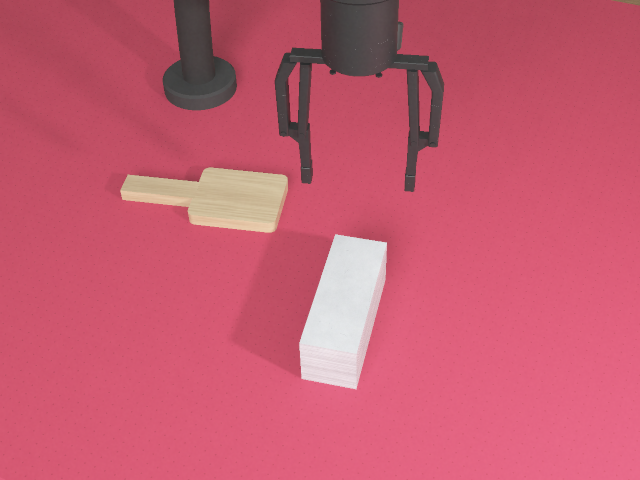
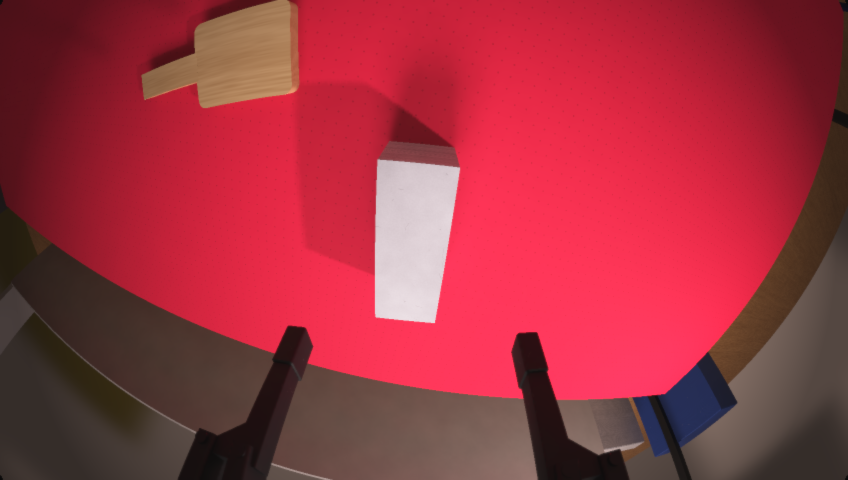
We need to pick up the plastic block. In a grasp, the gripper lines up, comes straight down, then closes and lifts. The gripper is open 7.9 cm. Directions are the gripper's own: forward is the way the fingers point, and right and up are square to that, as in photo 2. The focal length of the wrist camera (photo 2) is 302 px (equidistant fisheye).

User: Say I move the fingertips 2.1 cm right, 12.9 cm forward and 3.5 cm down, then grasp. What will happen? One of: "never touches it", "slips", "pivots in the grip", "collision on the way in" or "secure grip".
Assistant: collision on the way in

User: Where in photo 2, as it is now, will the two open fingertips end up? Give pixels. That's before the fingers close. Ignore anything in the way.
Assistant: [398, 241] and [498, 242]
